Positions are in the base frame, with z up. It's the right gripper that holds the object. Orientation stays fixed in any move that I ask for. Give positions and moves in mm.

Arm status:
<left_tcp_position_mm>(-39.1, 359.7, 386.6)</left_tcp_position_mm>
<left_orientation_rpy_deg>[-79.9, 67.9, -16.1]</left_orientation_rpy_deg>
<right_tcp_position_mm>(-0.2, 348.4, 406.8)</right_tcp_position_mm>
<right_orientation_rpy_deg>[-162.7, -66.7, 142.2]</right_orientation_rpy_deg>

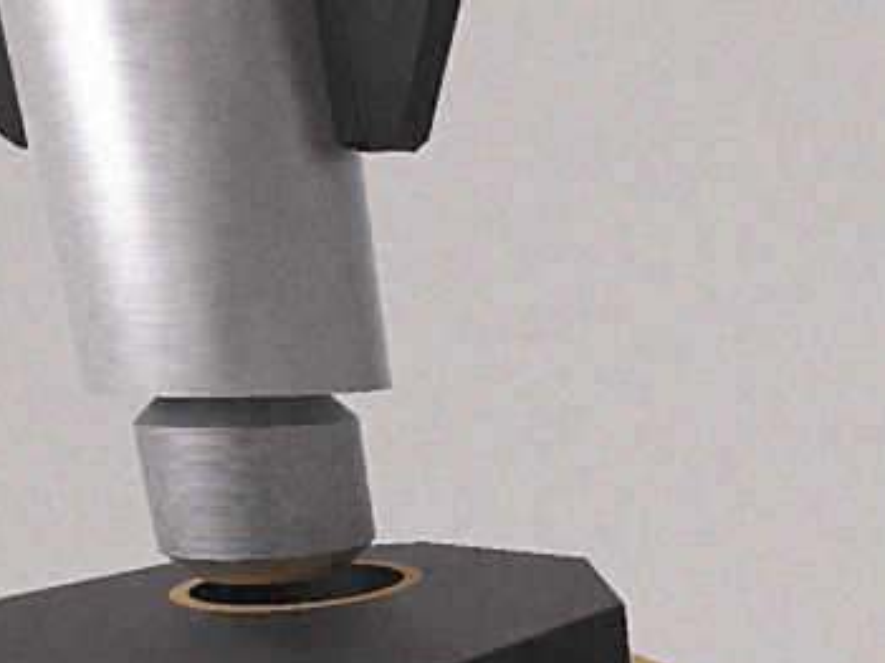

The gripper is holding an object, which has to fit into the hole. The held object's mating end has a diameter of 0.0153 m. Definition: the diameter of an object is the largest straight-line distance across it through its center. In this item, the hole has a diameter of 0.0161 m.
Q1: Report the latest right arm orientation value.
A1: [-162.7, -66.7, 142.2]

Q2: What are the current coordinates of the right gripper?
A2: (-0.2, 348.4, 406.8)
